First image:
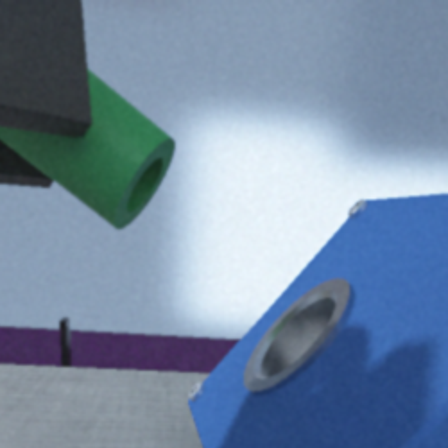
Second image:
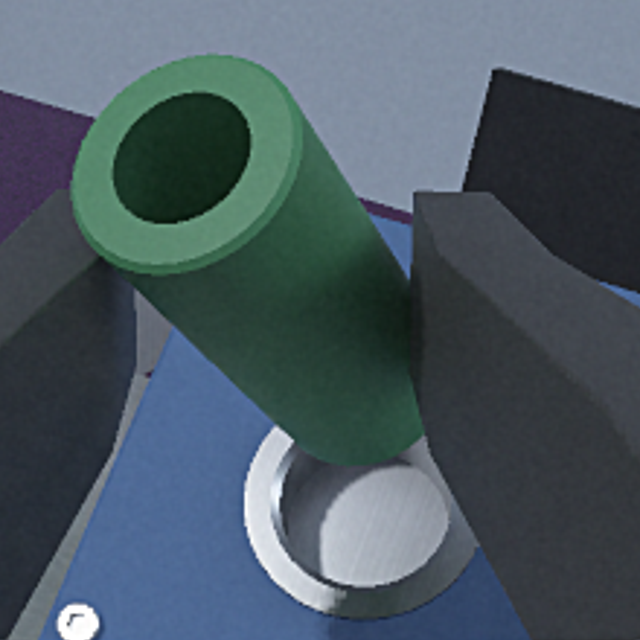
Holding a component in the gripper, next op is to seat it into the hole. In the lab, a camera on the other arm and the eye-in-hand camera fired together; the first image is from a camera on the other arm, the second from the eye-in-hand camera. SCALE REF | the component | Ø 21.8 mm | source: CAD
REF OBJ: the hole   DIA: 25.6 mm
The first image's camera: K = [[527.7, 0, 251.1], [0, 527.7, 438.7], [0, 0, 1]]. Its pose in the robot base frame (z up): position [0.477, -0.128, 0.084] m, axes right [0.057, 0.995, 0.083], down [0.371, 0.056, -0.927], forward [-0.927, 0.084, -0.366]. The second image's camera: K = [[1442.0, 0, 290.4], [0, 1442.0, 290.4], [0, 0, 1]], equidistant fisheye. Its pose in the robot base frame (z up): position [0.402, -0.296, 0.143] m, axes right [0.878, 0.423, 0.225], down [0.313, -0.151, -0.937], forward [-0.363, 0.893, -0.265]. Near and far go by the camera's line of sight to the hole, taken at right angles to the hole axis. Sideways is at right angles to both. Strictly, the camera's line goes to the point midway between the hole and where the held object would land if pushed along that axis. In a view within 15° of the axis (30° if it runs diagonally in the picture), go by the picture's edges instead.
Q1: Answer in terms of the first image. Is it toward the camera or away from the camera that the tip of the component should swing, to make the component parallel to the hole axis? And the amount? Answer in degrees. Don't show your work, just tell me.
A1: away, 14 deg
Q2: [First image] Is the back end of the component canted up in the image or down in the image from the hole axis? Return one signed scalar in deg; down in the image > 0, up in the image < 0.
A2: +6
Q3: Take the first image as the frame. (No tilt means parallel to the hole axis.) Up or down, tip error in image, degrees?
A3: Up 6°
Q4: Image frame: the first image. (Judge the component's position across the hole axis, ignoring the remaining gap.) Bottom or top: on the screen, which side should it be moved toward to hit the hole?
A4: bottom
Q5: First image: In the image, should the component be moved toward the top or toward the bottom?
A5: Bottom
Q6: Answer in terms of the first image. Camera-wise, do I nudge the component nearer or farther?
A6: farther
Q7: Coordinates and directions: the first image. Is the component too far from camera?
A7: No
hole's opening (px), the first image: [293, 333]
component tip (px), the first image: [145, 185]
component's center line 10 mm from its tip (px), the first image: [105, 154]
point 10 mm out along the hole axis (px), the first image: [264, 307]
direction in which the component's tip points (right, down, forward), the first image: [0.80, 0.58, 0.16]
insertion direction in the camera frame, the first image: [0.71, 0.57, 0.41]
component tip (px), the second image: [361, 377]
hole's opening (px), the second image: [365, 499]
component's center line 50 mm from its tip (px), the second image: [193, 172]
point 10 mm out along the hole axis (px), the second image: [362, 479]
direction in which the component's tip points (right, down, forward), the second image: [0.33, 0.41, 0.85]
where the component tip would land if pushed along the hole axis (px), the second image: [372, 495]
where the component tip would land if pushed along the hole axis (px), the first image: [296, 331]
